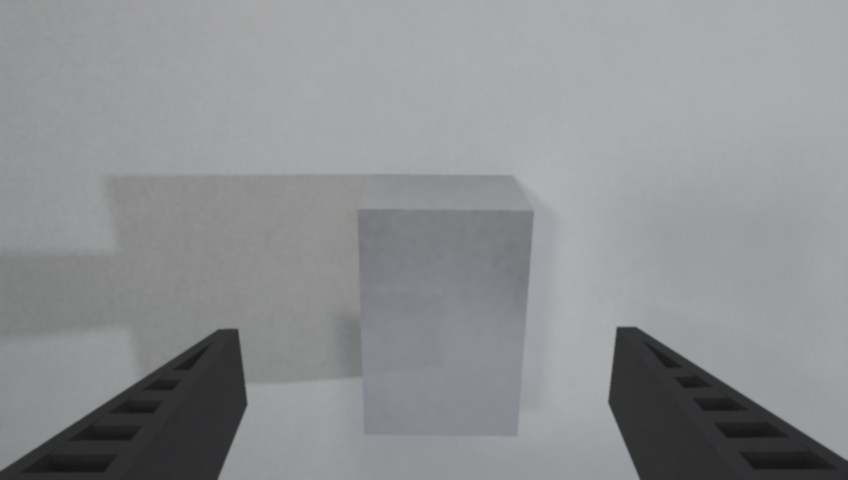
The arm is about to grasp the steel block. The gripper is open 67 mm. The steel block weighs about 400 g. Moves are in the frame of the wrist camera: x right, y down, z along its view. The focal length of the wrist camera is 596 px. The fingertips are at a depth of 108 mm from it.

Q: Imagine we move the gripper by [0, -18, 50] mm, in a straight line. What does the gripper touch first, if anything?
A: The table

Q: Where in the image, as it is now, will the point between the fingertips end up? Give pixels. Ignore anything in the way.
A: [426, 259]

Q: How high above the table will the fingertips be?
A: -8 mm

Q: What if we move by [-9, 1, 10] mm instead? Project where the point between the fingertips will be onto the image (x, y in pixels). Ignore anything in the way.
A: [383, 358]

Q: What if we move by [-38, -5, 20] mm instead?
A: [252, 324]

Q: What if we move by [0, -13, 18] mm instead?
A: [426, 287]
